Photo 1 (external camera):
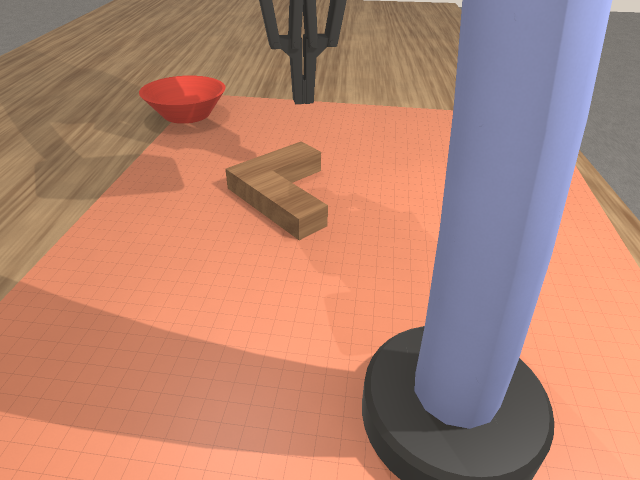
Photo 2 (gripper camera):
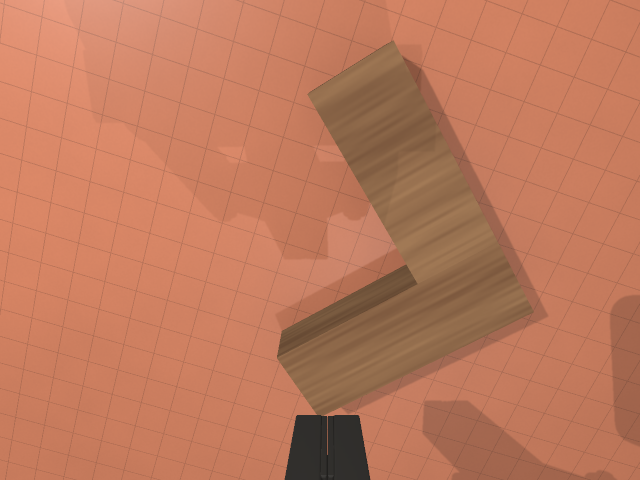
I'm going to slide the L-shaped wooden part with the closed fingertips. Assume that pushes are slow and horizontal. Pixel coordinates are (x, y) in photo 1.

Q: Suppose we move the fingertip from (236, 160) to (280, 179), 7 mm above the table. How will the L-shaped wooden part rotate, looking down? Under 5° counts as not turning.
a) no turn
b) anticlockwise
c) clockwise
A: c
